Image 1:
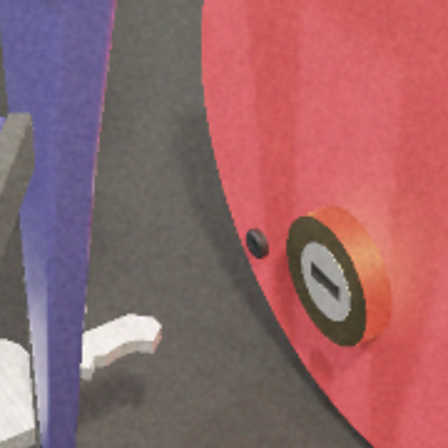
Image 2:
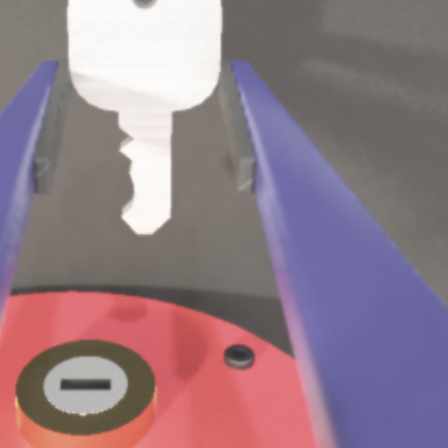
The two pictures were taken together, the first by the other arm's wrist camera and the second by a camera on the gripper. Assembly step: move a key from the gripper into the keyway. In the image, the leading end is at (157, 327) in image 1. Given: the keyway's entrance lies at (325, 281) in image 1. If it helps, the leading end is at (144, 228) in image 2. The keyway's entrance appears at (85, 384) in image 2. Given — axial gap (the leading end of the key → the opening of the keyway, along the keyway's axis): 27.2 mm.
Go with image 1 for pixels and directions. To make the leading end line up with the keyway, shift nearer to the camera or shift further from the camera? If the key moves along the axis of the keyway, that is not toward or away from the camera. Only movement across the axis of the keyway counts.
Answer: nearer

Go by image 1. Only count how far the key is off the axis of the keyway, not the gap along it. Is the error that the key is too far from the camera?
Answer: Yes

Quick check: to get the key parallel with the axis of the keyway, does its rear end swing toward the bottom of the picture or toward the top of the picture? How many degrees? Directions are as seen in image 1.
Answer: 0°

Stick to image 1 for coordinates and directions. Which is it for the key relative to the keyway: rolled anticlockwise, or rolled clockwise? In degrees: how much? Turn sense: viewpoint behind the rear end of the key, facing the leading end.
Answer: 0°
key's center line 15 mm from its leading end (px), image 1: (78, 360)
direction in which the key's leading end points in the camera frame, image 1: [0.83, -0.31, 0.46]
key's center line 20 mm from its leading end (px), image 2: (144, 117)
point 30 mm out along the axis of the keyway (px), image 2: (81, 230)
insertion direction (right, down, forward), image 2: [0.00, 0.94, 0.35]
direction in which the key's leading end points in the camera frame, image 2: [0.00, 0.94, 0.35]
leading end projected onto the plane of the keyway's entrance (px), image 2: (144, 364)
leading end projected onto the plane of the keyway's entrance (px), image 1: (291, 272)

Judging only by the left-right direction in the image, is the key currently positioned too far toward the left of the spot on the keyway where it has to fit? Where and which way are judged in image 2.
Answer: No

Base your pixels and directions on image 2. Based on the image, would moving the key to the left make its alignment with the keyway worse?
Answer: No
